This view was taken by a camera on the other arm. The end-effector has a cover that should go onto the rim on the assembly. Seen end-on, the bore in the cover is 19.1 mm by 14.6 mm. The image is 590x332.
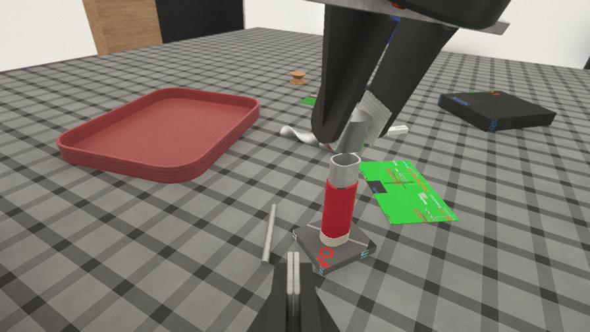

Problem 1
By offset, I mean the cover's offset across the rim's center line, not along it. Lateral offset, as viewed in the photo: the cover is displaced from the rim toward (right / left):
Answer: Left
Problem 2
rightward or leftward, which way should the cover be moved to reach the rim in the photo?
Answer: rightward
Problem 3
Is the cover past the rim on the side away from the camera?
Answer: No
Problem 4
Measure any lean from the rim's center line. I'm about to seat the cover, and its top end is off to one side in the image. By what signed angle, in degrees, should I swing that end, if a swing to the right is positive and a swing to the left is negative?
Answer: -7.6°
